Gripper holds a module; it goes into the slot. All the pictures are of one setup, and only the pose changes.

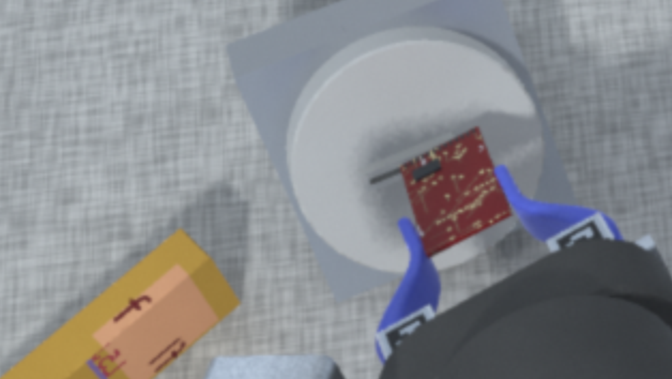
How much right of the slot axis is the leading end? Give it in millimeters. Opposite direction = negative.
10

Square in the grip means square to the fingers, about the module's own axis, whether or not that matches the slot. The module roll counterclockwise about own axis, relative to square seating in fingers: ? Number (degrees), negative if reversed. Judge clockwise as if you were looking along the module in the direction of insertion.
0

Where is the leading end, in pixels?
[439, 147]

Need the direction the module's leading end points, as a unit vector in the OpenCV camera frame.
[-0.28, -0.44, 0.86]

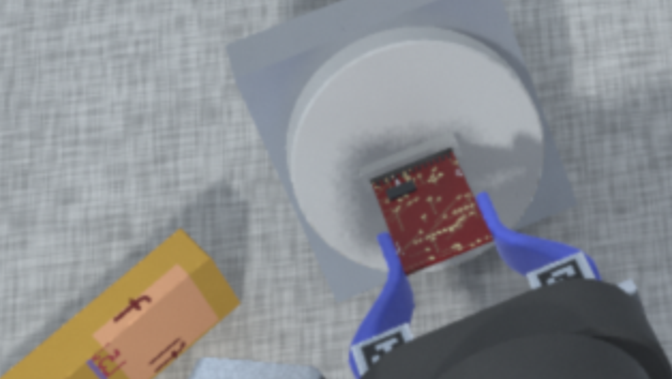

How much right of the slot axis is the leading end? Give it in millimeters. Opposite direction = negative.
0

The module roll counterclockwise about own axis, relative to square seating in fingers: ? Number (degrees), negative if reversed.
0

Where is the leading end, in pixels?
[413, 169]

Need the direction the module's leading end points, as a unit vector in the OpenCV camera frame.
[-0.32, -0.43, 0.85]

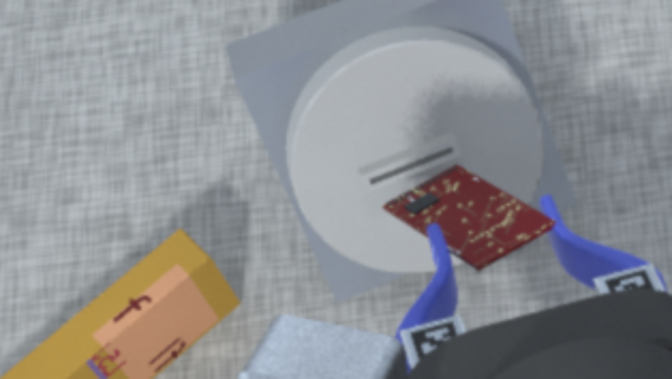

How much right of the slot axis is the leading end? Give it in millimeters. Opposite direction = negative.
0

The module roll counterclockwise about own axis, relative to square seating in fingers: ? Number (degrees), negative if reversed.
8

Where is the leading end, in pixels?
[420, 186]

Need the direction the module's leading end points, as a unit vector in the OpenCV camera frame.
[-0.58, -0.29, 0.76]

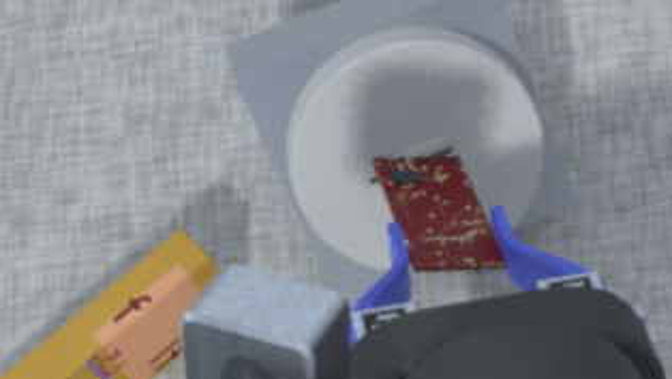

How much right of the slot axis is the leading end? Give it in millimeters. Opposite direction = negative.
2

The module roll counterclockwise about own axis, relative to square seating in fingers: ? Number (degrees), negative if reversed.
-10

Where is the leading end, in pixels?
[415, 158]

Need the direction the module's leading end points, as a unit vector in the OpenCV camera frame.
[-0.35, -0.54, 0.77]

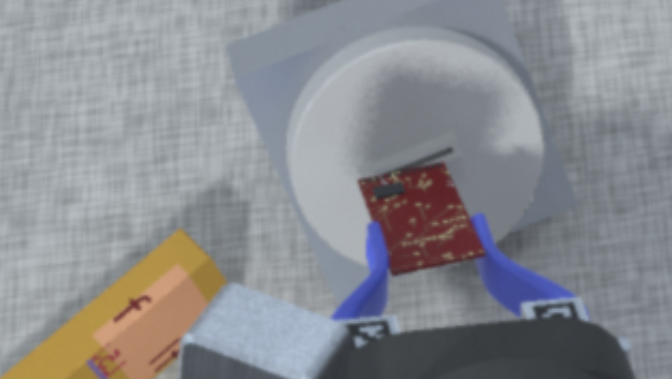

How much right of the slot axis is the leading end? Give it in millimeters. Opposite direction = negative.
-4

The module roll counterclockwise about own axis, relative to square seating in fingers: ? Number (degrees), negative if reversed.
8

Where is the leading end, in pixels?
[400, 172]

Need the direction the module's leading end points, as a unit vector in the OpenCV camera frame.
[-0.33, -0.45, 0.83]

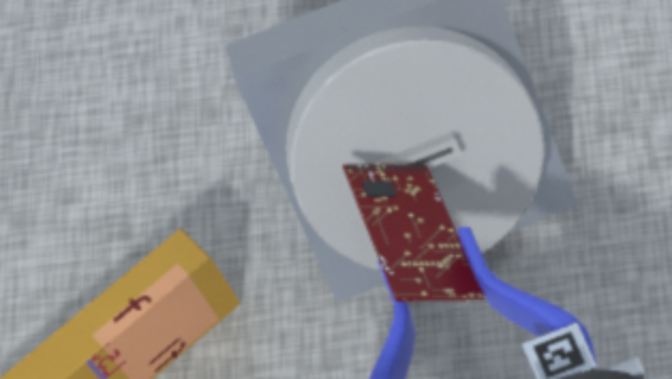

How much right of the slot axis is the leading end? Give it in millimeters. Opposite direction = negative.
-8

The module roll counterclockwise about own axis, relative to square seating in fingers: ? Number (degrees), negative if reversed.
-27

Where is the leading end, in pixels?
[384, 165]

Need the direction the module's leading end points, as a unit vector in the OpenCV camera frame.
[-0.39, -0.64, 0.66]

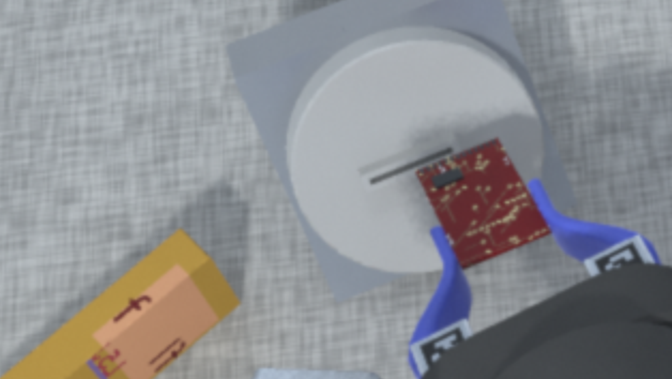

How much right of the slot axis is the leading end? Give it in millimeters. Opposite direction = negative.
14

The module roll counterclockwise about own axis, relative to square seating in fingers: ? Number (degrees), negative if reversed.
-5

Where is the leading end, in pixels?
[456, 155]

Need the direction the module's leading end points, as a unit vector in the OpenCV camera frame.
[-0.35, -0.46, 0.82]

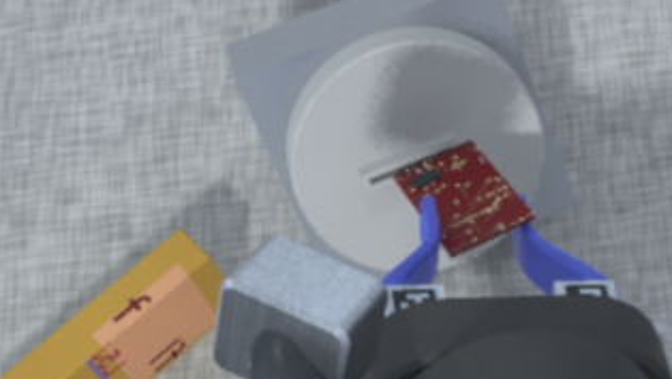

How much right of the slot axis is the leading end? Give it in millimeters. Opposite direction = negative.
7

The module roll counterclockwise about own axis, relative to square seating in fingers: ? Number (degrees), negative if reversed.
23

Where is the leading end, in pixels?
[432, 159]

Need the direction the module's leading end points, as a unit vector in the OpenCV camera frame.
[-0.42, -0.39, 0.82]
